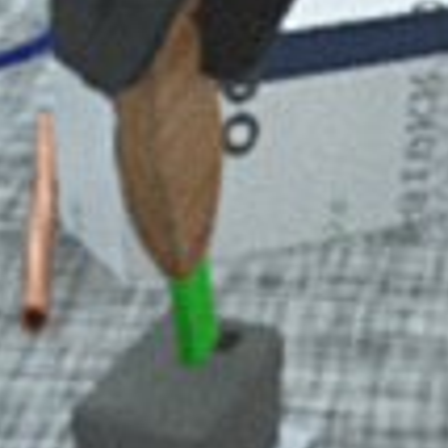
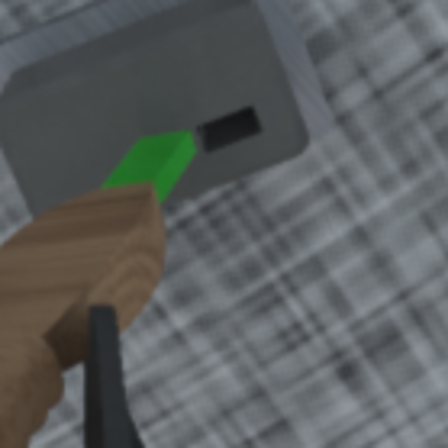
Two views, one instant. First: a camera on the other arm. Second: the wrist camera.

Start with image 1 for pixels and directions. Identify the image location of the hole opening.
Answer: (226,340)
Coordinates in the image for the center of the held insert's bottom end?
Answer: (198,351)
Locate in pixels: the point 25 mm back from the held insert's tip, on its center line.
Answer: (180,219)
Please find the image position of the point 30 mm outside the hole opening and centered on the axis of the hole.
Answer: (229,150)
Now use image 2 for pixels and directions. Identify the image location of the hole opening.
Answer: (229,129)
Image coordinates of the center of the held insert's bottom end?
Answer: (168,143)
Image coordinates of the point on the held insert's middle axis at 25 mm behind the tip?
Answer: (107,226)
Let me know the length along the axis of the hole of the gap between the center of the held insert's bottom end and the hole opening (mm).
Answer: 2
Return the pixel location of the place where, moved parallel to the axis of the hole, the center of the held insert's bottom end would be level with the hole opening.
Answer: (168,140)
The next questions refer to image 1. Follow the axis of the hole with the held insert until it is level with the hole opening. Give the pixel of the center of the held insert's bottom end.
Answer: (198,360)
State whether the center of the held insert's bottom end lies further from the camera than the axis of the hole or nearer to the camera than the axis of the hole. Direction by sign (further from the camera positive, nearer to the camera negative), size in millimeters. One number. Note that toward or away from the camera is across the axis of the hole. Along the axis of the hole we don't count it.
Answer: -7
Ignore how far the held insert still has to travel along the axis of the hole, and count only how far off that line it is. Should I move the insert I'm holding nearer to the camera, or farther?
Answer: I should move it farther.
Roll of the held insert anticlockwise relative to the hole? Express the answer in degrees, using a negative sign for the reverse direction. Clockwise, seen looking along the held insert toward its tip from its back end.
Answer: -6
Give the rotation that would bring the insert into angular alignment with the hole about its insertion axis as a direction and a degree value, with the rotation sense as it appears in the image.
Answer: anticlockwise 6 deg
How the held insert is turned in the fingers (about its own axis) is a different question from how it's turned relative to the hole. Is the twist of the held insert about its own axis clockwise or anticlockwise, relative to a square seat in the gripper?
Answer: anticlockwise
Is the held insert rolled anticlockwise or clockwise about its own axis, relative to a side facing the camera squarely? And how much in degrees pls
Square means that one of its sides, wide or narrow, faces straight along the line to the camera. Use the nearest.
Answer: Unclear from this view: probably between 38° clockwise and 5° anticlockwise. A closer look or another angle would help.
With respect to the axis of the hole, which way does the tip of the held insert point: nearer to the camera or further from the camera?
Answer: further
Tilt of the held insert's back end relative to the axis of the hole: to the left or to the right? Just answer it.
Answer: left
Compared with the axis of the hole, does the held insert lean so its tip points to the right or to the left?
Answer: right
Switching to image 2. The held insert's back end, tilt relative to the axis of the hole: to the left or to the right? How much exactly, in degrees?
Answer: 17° left
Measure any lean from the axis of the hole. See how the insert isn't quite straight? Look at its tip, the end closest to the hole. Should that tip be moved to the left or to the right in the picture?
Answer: Left
